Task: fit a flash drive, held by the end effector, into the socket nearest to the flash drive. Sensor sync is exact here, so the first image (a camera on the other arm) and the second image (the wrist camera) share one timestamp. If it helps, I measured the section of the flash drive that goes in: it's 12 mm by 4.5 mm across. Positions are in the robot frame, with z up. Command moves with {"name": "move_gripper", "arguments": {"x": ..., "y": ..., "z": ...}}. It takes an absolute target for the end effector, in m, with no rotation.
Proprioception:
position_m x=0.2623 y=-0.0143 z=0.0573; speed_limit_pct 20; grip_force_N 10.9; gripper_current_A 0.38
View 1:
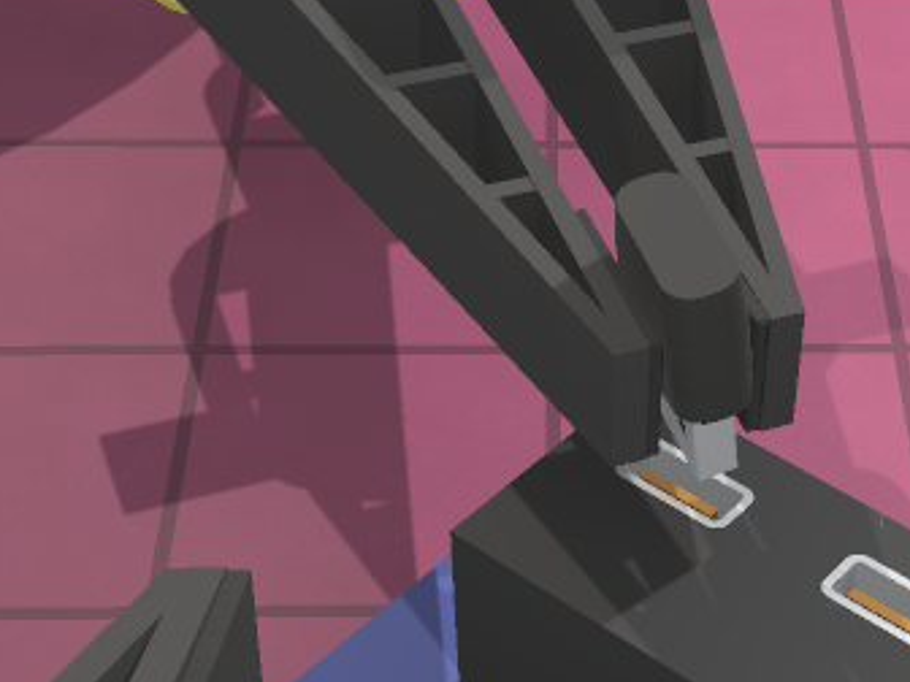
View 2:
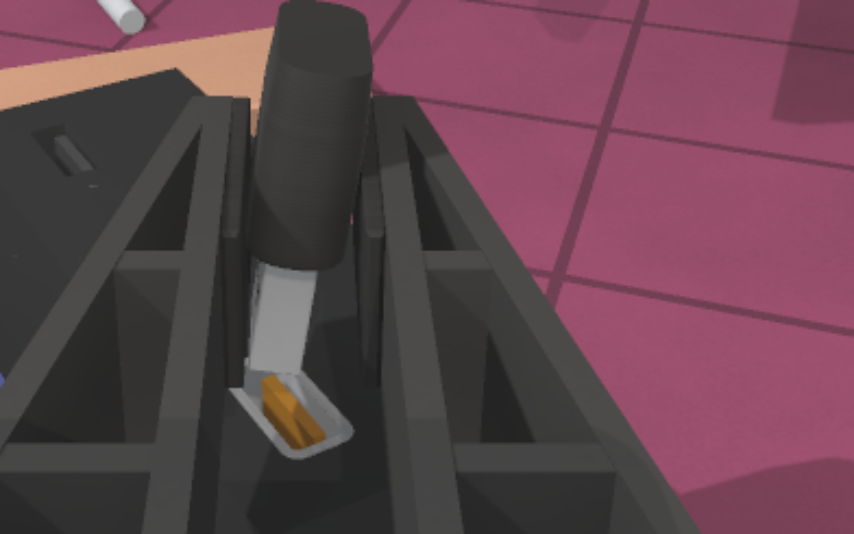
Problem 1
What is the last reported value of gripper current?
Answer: 0.38 A
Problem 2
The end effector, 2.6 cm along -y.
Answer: {"name": "move_gripper", "arguments": {"x": 0.2623, "y": -0.0403, "z": 0.0573}}
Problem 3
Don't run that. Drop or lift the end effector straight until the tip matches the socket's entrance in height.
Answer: {"name": "move_gripper", "arguments": {"x": 0.2623, "y": -0.0143, "z": 0.0502}}
